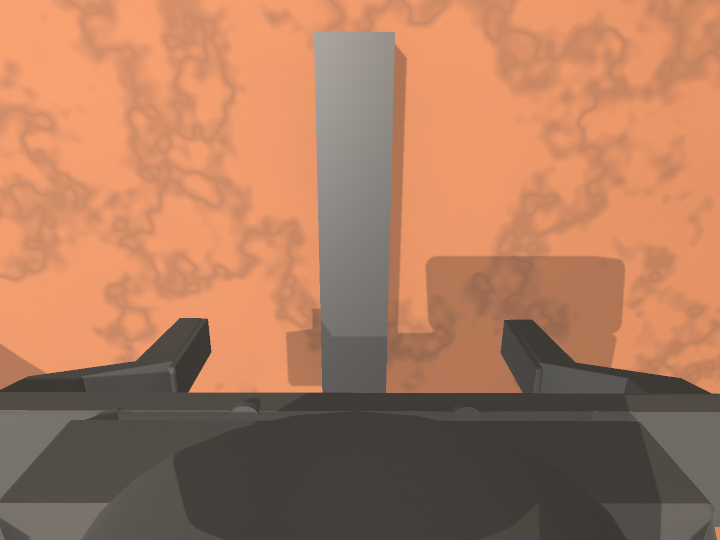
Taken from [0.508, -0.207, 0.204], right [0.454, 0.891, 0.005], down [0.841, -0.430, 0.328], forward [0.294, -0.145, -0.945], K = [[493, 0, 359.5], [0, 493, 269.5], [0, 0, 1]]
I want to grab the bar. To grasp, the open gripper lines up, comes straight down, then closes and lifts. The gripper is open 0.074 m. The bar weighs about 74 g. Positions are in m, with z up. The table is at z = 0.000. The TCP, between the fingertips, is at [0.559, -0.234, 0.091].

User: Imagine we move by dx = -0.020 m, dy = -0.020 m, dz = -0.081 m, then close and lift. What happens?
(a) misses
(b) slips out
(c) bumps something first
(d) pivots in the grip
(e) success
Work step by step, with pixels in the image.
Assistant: Open fingertips: [196, 224] and [381, 225]
Their height above the table: 0.011 m
Way in: a finger hits the bar at [384, 242].
Answer: c

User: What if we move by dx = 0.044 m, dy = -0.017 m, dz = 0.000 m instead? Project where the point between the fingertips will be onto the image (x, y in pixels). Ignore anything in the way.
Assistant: [374, 483]

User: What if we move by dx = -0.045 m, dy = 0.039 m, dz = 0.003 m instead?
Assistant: [425, 94]

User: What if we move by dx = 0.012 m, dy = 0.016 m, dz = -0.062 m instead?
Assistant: [408, 268]

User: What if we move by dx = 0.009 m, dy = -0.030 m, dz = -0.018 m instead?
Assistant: [282, 373]

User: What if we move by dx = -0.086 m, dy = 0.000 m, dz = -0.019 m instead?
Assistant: [190, 8]

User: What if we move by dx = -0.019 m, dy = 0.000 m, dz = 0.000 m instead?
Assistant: [321, 273]

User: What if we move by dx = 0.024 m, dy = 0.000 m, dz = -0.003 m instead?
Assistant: [396, 401]

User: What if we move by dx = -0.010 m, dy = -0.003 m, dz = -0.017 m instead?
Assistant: [331, 284]
